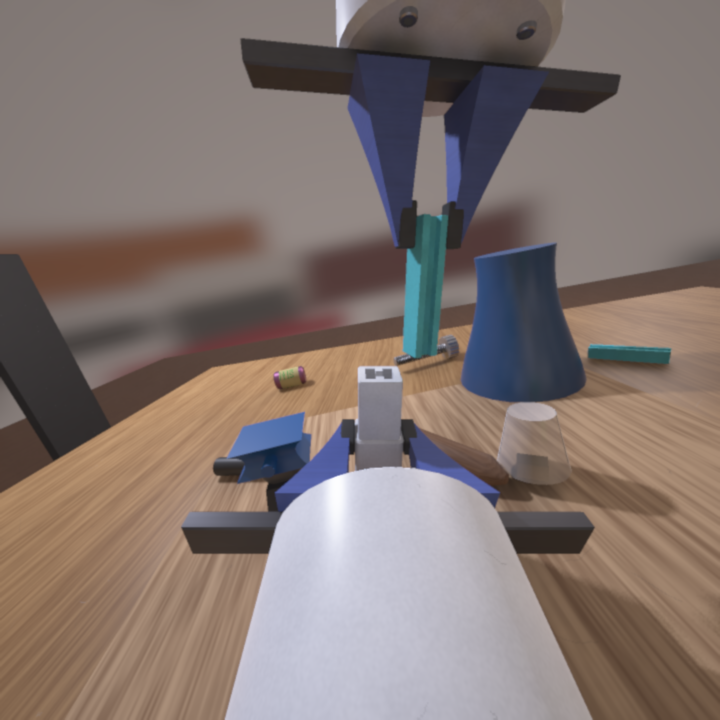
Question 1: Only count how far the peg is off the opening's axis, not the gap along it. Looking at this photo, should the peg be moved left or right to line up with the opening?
It should be moved left.
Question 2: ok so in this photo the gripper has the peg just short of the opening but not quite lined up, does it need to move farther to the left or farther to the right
farther to the left
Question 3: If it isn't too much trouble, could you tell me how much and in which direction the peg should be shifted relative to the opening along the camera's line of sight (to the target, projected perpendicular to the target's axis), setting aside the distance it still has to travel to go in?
8 mm toward the camera
